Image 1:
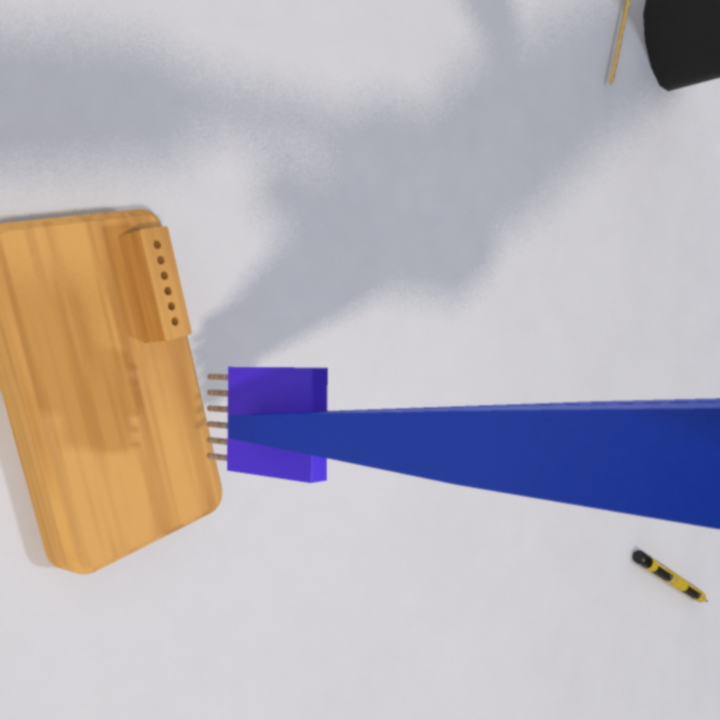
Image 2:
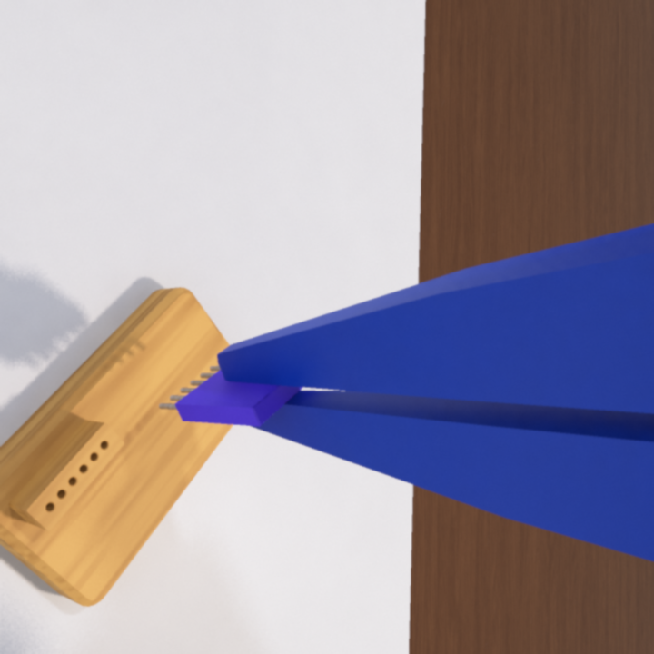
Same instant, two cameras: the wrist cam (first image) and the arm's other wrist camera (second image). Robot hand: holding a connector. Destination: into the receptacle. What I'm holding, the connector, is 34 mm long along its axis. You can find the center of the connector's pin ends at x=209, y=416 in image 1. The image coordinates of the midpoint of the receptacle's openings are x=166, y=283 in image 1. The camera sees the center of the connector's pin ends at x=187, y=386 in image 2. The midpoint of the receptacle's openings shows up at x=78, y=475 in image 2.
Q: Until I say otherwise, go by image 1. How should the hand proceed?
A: Swing the connector's back end 2 degrees up in the image, pivoting on its leading end. Twist it 15 degrees counterclockwise, as seen from its back end. Shift the connector 30.3 mm up in the image and 2.6 mm closer to the camera. Then slide it straight in.
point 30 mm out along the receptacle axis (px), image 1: x=254, y=267
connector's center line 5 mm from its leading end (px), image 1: x=223, y=417
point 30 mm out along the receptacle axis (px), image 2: x=156, y=495
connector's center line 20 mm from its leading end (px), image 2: x=243, y=387
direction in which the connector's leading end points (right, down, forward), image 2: [-0.77, 0.04, 0.64]
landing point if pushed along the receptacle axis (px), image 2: x=168, y=385
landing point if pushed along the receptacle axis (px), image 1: x=188, y=415
